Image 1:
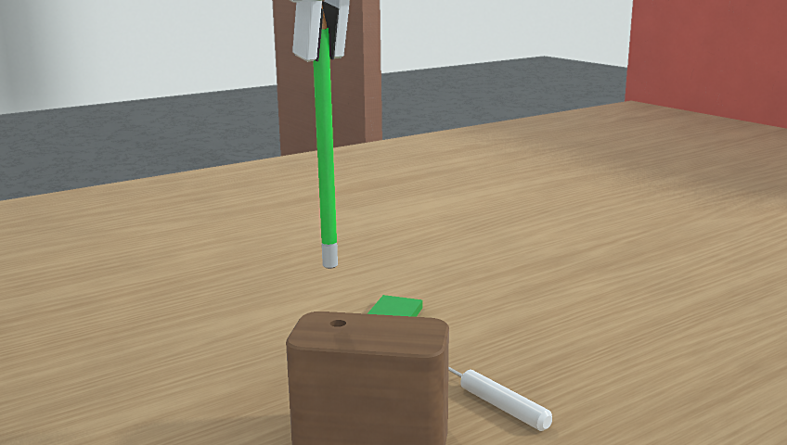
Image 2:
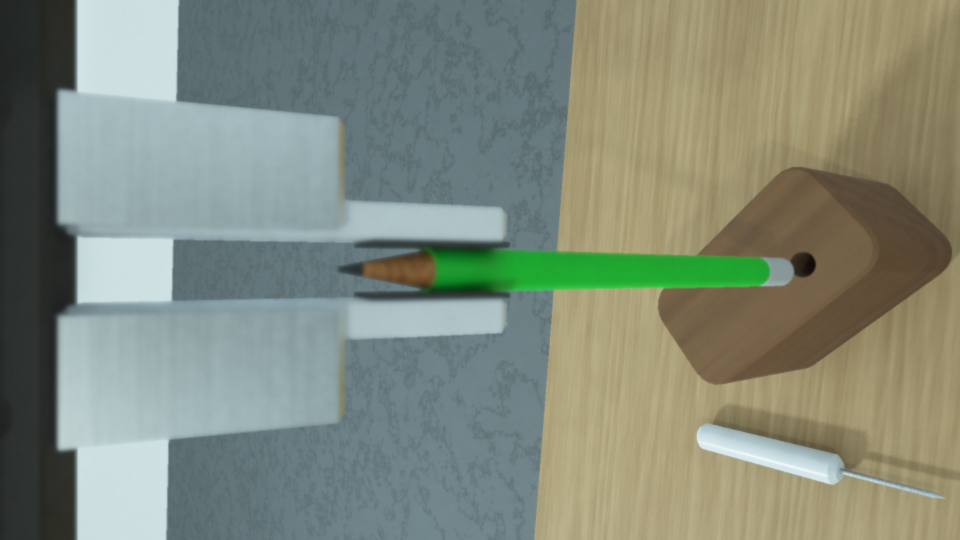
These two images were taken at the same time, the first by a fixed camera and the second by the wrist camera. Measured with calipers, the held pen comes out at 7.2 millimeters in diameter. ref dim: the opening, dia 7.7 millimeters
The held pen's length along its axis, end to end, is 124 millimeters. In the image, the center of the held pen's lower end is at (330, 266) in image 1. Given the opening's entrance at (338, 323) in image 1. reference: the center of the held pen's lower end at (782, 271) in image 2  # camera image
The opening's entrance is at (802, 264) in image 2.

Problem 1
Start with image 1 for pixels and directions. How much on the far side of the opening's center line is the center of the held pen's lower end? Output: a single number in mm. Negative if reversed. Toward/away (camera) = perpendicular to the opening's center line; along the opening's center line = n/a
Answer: 7
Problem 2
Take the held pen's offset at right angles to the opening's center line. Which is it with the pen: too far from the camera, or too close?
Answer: Too far from the camera, 7 mm.
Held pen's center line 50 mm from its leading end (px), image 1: (325, 163)
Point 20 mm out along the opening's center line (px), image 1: (336, 284)
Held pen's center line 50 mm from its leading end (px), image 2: (661, 271)
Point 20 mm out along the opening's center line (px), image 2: (766, 264)
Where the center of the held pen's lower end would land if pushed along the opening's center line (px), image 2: (828, 271)
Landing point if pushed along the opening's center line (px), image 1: (332, 317)
